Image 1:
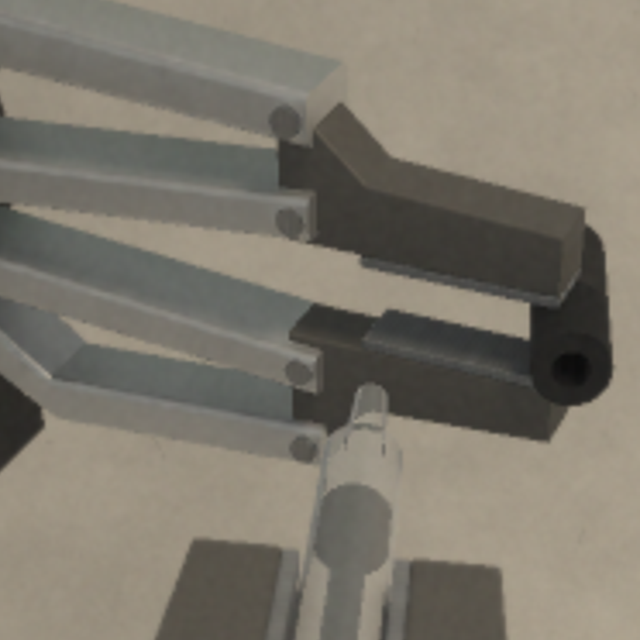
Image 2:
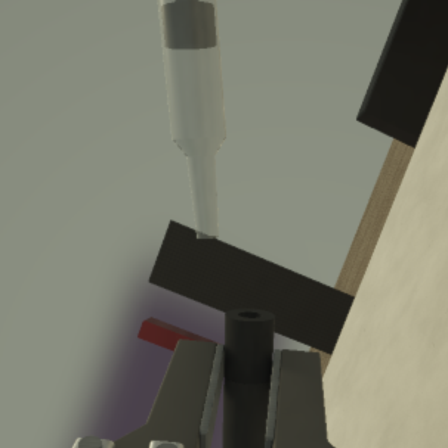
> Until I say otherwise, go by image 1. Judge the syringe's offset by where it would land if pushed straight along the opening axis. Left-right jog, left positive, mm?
-28 mm

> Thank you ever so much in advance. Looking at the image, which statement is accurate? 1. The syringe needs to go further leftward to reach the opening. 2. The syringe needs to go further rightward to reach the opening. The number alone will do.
2

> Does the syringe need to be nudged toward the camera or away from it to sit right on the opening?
Away from it

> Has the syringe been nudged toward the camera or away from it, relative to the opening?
Toward it

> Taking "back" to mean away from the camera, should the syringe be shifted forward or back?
back

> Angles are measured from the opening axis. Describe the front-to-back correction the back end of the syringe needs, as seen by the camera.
Leaning away from the camera

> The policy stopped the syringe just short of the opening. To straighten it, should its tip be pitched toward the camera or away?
Its tip should be pitched toward the camera.
